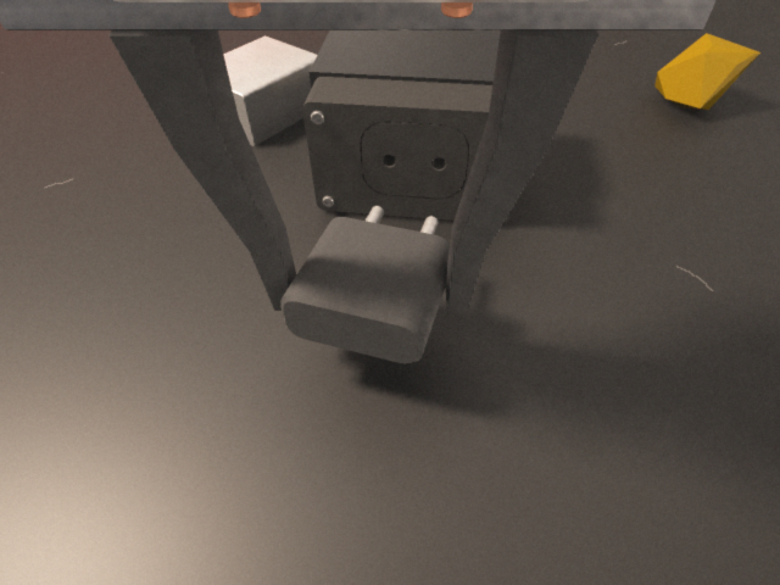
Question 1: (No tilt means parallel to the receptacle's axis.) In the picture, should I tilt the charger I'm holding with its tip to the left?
Yes
